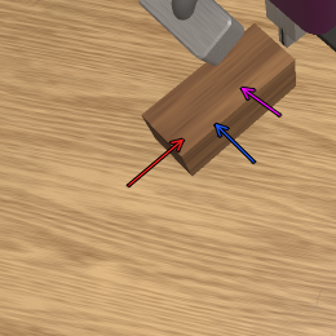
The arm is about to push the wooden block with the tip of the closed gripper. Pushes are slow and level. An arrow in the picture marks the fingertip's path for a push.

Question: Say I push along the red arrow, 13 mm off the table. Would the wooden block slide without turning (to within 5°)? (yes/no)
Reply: yes
